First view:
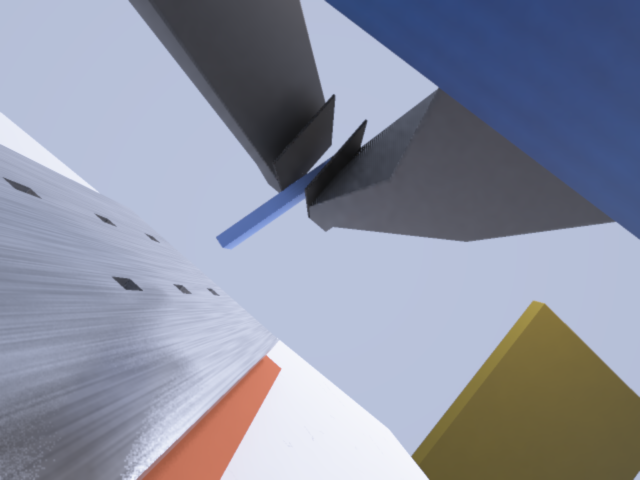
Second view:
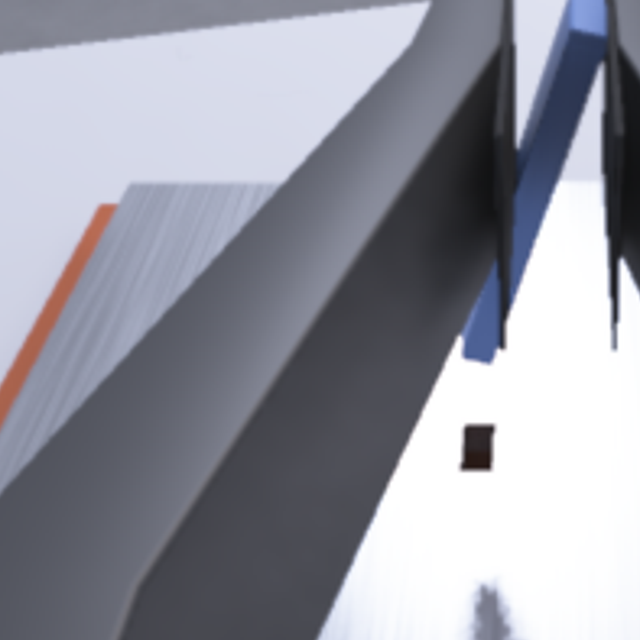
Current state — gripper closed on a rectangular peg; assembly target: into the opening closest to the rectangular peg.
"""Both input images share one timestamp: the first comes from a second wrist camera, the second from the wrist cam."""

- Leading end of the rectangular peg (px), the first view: [223, 243]
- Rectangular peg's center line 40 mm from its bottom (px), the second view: [573, 59]
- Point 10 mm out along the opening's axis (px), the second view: [475, 382]
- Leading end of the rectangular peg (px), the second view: [478, 337]
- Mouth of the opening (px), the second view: [477, 446]
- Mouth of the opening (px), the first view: [182, 289]
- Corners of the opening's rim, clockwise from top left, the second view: [462, 421], [497, 421], [493, 473], [457, 473]
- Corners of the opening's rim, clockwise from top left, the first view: [172, 283], [182, 285], [192, 294], [183, 293]
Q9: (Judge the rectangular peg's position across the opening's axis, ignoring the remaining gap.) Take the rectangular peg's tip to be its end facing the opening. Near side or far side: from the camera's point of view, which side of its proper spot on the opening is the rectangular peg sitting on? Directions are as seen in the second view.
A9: Near side
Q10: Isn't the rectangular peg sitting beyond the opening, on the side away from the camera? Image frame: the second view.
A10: No
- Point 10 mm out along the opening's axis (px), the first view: [205, 264]
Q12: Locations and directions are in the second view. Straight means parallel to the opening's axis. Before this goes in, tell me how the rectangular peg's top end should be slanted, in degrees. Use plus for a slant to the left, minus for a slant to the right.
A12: +15.2°
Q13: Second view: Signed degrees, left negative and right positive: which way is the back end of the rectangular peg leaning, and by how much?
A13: +15.2°
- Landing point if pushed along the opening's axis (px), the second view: [482, 458]
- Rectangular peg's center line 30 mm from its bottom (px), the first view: [305, 186]
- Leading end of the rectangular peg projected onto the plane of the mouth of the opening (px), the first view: [182, 290]
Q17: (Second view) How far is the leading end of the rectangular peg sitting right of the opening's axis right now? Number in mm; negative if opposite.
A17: 0.5
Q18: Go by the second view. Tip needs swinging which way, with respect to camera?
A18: Toward the camera.
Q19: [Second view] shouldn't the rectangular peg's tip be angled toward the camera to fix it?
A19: yes
